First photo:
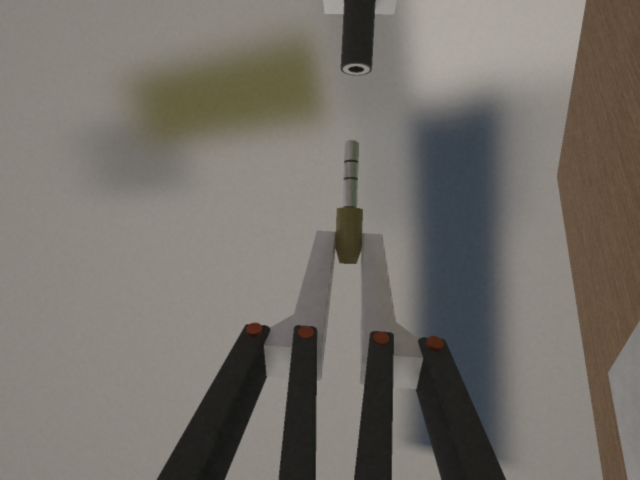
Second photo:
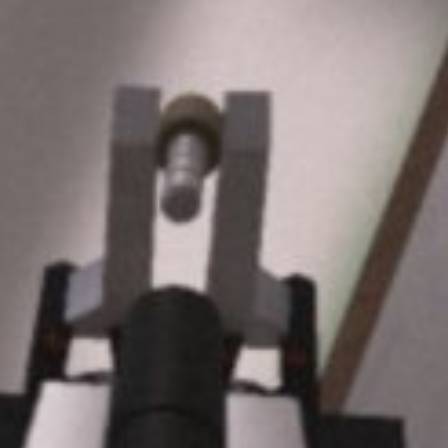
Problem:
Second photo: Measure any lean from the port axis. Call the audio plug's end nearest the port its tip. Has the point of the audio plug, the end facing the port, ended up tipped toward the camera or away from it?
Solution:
Toward the camera
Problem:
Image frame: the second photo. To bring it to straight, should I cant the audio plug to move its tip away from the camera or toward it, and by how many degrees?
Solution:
Tip away from the camera, 5°
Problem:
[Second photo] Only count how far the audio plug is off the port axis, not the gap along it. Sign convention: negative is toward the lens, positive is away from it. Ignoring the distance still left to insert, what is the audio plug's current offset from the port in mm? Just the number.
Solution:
-6
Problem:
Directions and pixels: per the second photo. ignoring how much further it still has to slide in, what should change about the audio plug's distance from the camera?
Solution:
make it farther
